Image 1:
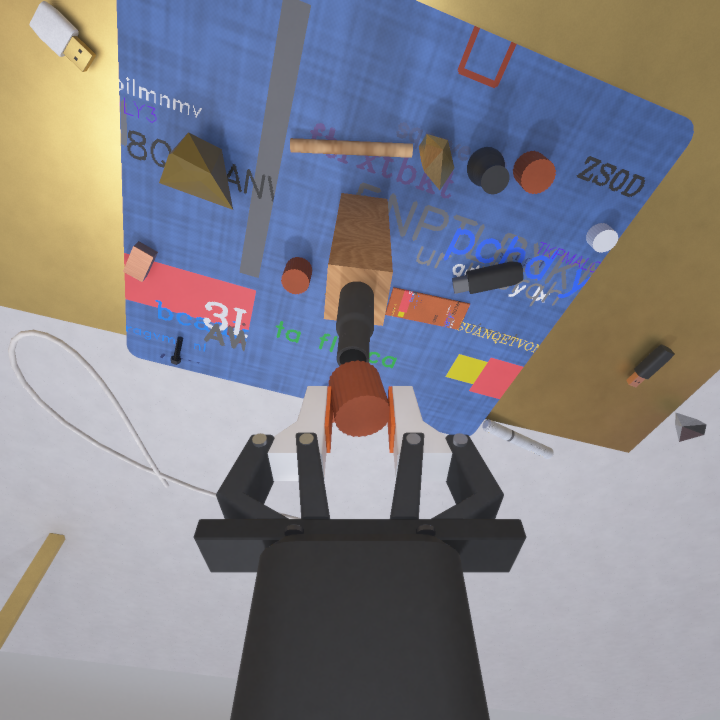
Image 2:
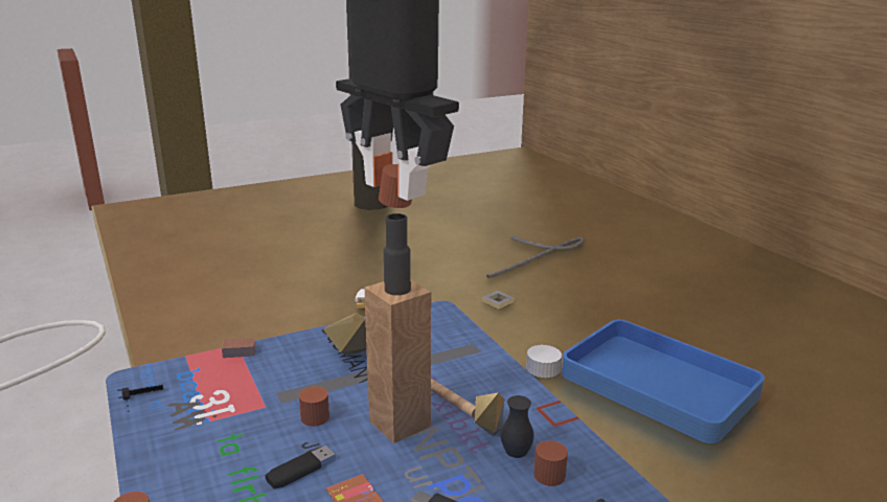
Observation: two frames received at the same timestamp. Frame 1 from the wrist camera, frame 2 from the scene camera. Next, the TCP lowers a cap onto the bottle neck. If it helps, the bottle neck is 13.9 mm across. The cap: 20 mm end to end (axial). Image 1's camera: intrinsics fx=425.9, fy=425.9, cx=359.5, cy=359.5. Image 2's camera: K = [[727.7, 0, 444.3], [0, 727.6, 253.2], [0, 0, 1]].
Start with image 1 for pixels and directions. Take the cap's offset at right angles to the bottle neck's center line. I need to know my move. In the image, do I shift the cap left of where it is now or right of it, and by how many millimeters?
Left of it, 1.0 mm
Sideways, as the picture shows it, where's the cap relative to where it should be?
Too far right
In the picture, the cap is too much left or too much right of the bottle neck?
Too much right
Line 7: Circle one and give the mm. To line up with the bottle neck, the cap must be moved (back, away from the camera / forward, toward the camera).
Forward, toward the camera, 1.6 mm
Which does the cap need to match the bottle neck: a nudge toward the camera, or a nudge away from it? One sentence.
It needs a nudge toward the camera.
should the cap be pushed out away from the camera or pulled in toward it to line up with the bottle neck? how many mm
pulled in toward the camera, 1.6 mm
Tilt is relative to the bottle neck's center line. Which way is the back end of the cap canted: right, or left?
It's canted right.
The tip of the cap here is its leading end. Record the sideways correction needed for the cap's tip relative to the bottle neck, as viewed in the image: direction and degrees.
Right, 11.4°
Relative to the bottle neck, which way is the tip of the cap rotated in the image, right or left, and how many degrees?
Left, 11.4 degrees
